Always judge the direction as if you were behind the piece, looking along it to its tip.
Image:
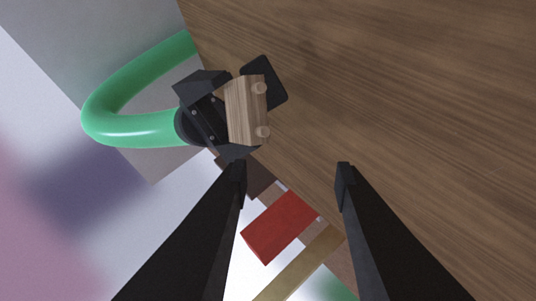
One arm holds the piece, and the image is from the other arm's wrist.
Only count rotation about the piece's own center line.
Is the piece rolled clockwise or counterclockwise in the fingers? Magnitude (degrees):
Counterclockwise, 28°
